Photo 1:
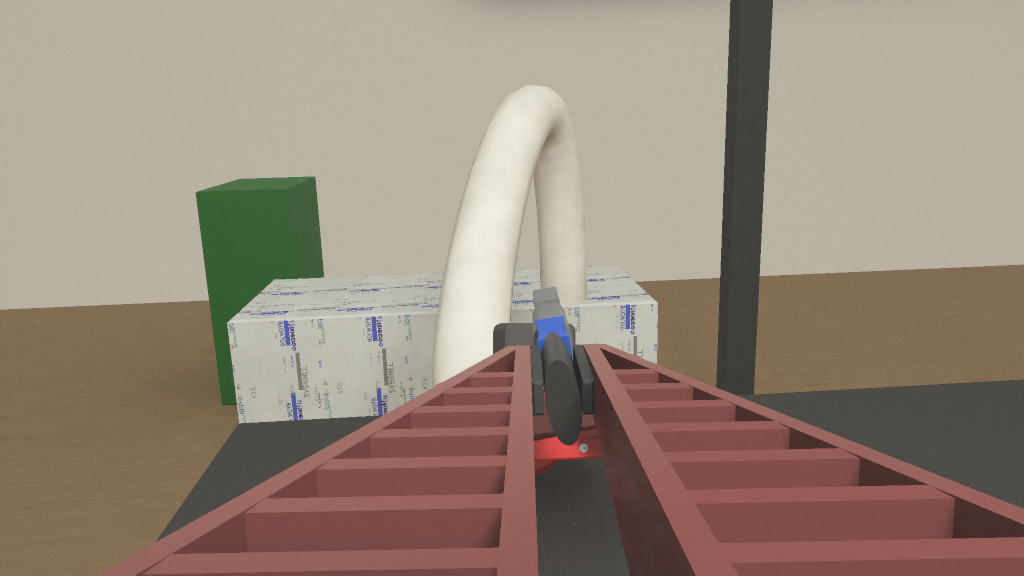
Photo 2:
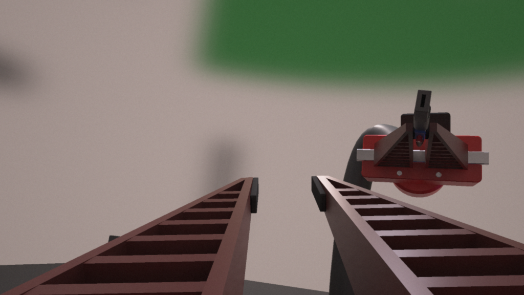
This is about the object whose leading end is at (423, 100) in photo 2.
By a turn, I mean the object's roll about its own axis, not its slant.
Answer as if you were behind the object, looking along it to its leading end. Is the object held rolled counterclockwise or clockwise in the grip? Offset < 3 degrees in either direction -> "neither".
Counterclockwise

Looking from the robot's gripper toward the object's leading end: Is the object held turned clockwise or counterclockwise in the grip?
Counterclockwise

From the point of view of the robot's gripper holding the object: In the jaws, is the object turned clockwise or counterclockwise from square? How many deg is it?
Counterclockwise, 8 degrees
